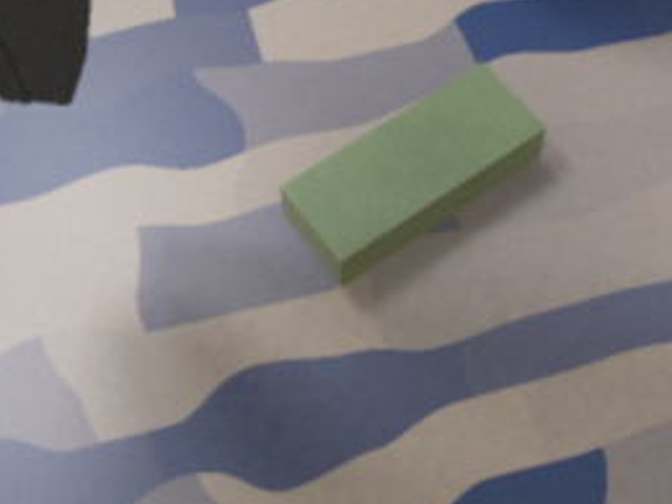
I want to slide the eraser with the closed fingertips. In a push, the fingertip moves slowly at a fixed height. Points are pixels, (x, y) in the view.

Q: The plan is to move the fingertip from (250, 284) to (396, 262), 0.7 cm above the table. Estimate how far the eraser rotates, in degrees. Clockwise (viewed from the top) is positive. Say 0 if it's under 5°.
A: -32
